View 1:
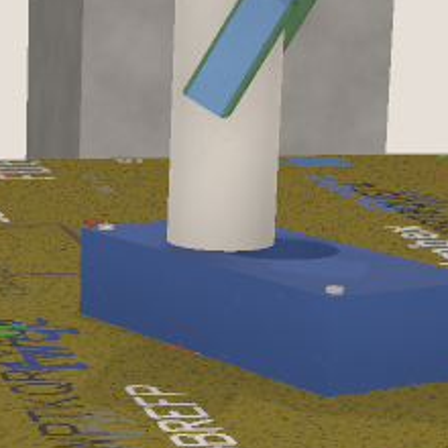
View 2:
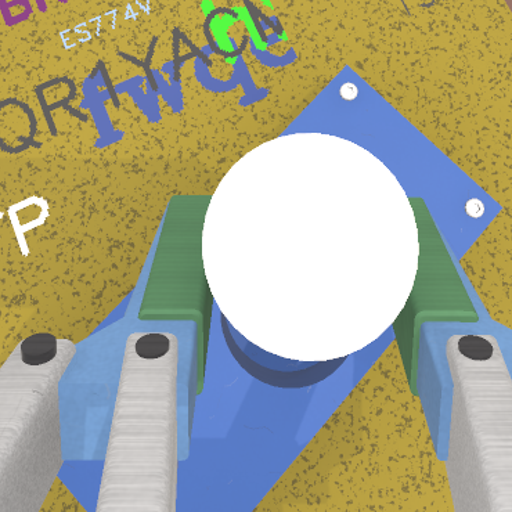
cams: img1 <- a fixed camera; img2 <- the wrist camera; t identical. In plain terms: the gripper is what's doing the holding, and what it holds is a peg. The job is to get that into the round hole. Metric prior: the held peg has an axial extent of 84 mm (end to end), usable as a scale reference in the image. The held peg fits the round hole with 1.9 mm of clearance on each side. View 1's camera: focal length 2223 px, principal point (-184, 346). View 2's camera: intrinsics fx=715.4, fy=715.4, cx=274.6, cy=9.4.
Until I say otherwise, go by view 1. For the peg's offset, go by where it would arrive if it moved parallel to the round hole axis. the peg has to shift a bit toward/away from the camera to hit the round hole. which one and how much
toward, 2.3 mm
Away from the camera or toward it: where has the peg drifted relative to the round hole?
Away from it
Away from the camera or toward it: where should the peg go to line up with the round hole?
Toward it
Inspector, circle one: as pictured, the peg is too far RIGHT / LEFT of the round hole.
Left
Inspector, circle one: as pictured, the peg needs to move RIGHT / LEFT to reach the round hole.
Right
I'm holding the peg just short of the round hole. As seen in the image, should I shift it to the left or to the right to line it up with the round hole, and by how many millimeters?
To the right, 17.2 mm
